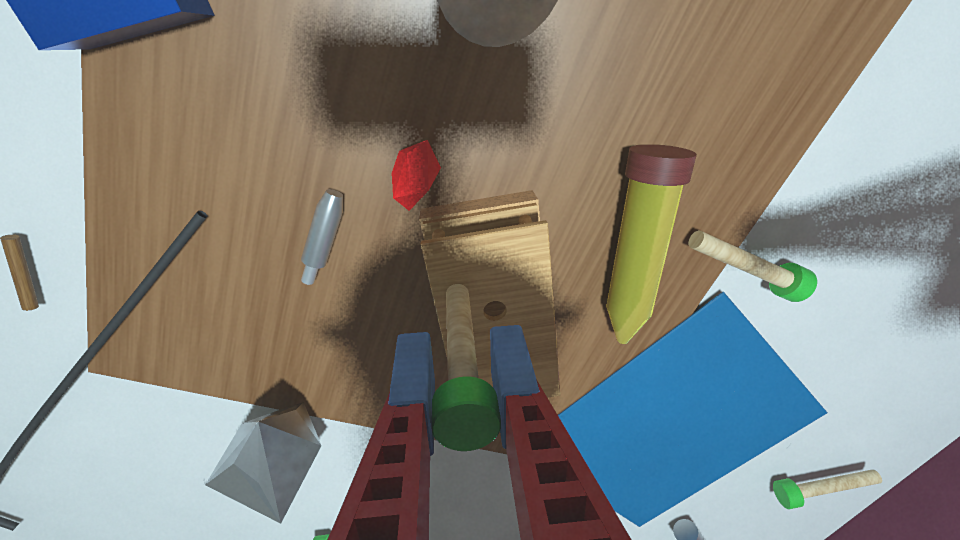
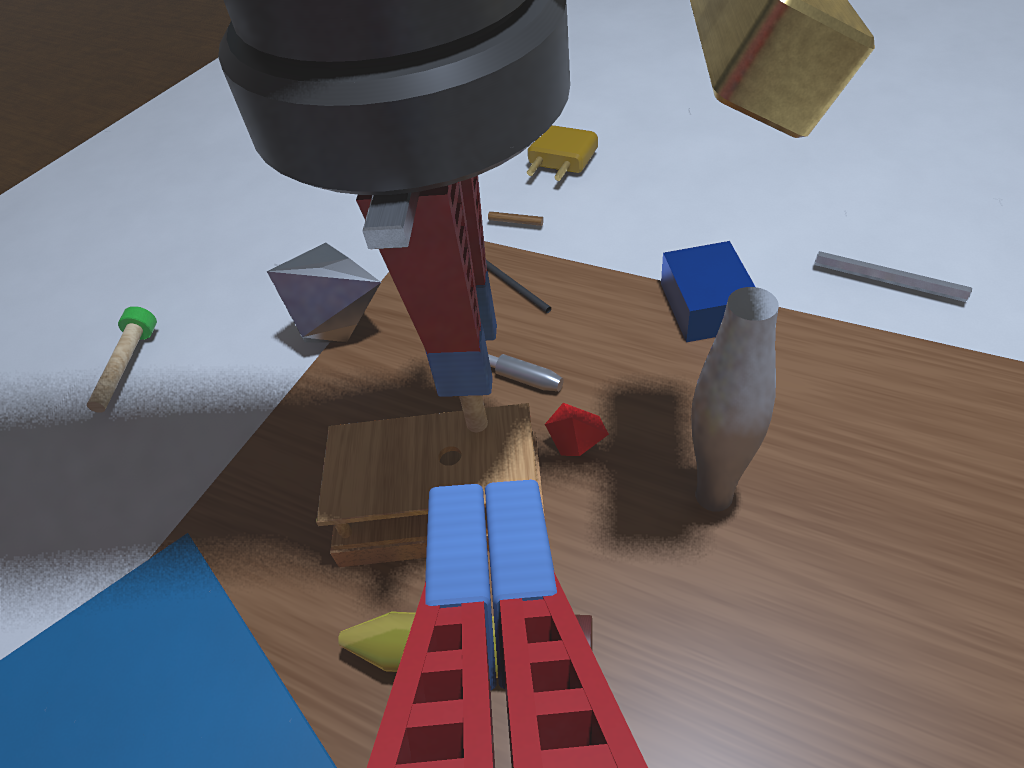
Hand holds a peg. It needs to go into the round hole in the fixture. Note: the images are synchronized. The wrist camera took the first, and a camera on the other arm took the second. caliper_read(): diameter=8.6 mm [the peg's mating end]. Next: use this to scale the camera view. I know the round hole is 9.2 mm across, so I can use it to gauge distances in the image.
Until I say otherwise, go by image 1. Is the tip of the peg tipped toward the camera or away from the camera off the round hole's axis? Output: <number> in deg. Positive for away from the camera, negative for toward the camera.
0

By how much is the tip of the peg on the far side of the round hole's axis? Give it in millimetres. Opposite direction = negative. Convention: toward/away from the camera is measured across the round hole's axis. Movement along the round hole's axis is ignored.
-11

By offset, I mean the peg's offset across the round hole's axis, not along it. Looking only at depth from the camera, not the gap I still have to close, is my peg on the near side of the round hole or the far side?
It's on the near side.

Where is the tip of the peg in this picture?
[457, 293]

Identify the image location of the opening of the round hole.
[495, 311]

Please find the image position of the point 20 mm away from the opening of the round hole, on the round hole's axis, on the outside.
[501, 342]

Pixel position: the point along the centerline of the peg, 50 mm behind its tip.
[463, 388]

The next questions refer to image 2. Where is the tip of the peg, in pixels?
[477, 423]

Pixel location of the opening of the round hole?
[449, 455]

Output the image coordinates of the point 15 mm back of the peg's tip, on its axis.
[471, 400]

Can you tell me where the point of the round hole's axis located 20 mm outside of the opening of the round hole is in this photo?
[440, 425]

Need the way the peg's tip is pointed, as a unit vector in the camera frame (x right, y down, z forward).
[0.10, 0.65, 0.76]

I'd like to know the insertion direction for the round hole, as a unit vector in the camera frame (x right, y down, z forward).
[0.10, 0.65, 0.76]

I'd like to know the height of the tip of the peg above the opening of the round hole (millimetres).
2 mm

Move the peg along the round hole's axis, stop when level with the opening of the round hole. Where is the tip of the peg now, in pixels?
[477, 426]

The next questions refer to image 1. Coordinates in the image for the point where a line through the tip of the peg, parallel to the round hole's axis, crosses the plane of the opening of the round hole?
[457, 291]

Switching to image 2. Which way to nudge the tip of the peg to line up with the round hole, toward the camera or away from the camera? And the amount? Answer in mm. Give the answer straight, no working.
toward, 11 mm
